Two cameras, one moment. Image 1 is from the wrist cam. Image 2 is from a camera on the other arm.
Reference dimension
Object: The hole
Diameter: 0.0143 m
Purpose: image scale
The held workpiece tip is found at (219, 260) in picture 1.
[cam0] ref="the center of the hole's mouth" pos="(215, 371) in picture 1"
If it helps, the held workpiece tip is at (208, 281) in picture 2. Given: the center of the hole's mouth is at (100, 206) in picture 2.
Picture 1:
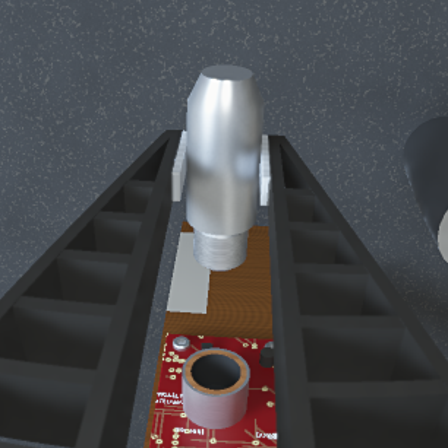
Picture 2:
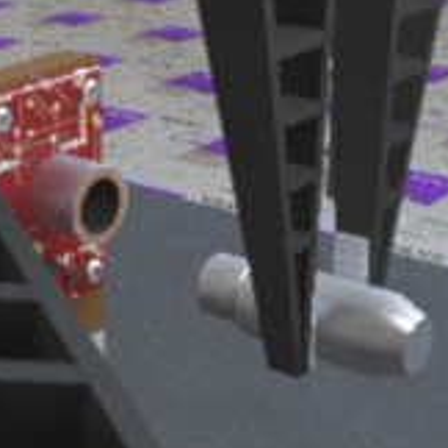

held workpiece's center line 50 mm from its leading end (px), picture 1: (226, 80)
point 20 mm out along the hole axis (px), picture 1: (217, 320)
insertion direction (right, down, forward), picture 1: [-0.08, 0.90, 0.43]
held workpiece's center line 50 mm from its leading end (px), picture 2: (410, 343)
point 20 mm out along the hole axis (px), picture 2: (165, 225)
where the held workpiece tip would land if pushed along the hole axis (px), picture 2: (102, 246)
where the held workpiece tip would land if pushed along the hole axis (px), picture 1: (216, 345)
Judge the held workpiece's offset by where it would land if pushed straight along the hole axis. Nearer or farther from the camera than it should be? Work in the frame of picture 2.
farther
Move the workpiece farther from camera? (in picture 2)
No
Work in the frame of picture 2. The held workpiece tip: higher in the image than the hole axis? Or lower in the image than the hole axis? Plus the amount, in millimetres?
lower, 9.2 mm
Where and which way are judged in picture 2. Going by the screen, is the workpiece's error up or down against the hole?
The error is down on the screen.
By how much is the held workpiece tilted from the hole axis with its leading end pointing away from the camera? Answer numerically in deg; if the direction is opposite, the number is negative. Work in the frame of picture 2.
-0.1
